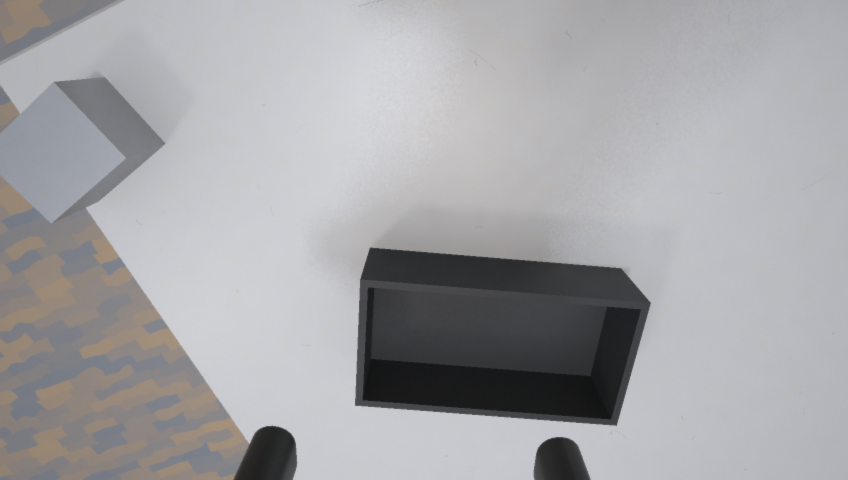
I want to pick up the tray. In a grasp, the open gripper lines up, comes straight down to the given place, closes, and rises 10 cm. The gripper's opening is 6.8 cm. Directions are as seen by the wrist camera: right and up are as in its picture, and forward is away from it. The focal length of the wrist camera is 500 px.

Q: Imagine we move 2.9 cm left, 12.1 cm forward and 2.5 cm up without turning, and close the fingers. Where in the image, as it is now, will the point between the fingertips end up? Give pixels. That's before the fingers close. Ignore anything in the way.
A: [365, 310]

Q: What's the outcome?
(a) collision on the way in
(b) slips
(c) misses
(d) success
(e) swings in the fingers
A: d

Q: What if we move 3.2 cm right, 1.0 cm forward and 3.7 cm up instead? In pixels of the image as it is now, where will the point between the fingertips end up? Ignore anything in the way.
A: [519, 322]

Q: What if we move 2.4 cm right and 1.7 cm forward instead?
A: [489, 432]
